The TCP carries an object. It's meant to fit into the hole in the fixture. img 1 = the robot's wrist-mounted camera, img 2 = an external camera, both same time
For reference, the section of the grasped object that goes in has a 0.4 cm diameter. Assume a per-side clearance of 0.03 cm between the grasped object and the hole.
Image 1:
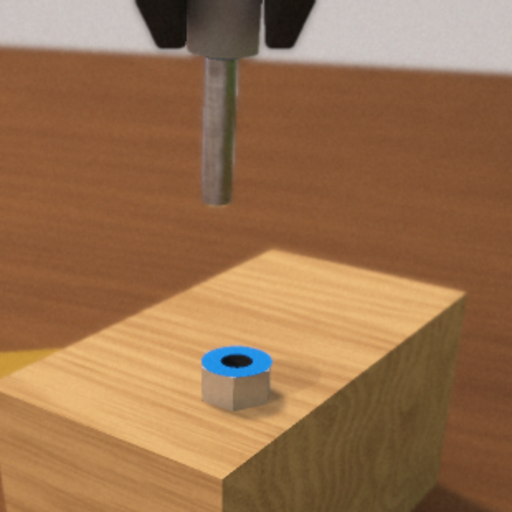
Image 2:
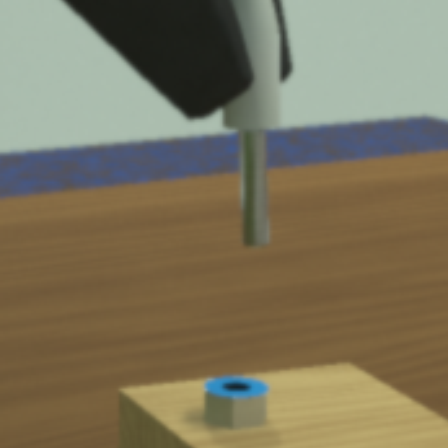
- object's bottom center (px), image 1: (216, 204)
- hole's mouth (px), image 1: (236, 361)
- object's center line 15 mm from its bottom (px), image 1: (221, 79)
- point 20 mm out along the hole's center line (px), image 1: (237, 219)
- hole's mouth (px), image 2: (236, 387)
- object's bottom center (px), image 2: (256, 246)
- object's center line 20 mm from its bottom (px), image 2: (251, 111)
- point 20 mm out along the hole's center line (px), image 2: (241, 259)
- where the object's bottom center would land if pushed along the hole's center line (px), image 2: (250, 383)
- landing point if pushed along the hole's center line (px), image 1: (217, 358)
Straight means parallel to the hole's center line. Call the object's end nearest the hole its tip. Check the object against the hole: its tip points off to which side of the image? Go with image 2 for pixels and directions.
Right
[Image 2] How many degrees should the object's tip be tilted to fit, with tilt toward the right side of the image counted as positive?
-4.2°
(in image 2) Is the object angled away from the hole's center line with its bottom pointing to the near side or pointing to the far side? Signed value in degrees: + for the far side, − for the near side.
0.6
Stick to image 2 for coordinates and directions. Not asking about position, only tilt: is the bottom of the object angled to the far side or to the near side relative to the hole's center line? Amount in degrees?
far side, 0.6°
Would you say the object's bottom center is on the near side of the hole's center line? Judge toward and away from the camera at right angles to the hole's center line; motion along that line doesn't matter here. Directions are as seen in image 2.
no
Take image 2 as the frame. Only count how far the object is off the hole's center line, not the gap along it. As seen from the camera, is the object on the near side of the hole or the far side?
far
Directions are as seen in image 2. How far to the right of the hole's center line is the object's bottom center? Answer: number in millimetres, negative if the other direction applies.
2.1
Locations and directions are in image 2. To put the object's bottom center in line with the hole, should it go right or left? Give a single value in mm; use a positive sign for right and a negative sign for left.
-2.1
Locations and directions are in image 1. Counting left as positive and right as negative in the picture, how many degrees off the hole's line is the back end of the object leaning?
-2.5°
